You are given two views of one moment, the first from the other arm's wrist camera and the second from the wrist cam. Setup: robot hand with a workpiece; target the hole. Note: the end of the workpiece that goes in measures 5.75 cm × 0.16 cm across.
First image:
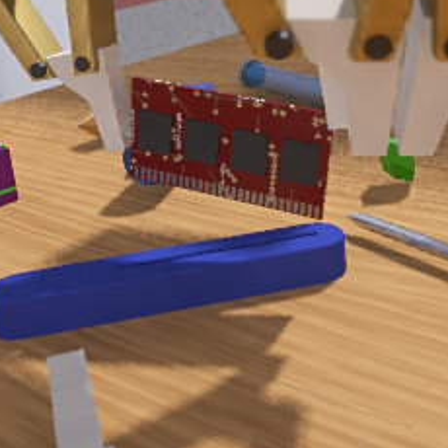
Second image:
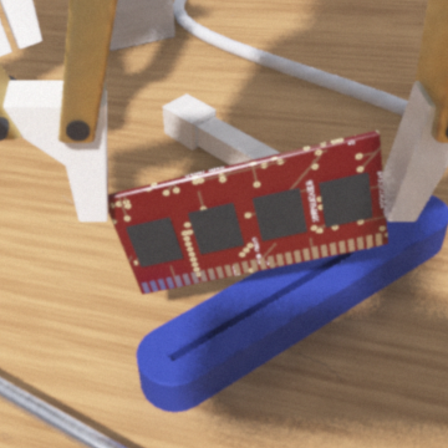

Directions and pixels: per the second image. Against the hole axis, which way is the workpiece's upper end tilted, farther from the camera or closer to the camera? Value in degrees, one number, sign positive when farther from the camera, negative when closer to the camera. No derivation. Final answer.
0

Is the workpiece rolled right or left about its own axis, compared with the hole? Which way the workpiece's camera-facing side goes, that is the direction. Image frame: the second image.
Left

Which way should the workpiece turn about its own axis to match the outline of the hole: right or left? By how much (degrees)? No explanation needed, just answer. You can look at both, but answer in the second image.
Right, 31°

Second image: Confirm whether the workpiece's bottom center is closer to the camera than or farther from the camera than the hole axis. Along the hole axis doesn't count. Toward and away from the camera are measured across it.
Closer

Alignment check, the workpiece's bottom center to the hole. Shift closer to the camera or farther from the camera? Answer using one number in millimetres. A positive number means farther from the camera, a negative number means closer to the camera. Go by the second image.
3.2

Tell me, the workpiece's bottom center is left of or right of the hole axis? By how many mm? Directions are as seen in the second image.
Left, 1.6 mm

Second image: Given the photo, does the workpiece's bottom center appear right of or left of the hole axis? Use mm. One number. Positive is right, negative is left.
-1.6

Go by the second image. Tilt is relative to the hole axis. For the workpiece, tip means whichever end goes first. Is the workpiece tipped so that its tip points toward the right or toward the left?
Its tip points toward the right.

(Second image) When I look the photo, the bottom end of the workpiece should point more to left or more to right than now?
left

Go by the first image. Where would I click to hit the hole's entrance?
[218, 249]

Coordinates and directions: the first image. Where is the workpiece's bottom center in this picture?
[223, 196]

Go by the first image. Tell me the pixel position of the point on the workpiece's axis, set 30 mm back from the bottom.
[229, 96]

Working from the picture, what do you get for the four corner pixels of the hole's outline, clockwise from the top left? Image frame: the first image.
[117, 265], [313, 231], [315, 234], [117, 268]

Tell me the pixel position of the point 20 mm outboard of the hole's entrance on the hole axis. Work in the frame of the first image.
[210, 183]

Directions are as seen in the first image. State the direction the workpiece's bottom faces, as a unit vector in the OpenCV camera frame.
[-0.06, 0.92, 0.38]

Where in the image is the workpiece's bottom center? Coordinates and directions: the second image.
[260, 268]

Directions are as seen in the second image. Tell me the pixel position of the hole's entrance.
[265, 301]

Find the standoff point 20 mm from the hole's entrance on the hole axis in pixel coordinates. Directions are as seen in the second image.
[268, 244]

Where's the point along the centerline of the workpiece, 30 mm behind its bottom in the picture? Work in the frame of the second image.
[235, 167]

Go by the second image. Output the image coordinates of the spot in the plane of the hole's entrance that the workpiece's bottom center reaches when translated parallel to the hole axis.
[258, 310]

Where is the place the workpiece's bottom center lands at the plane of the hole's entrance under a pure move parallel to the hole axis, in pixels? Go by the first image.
[228, 245]

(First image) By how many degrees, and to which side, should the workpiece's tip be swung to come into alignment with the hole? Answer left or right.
9 degrees, right
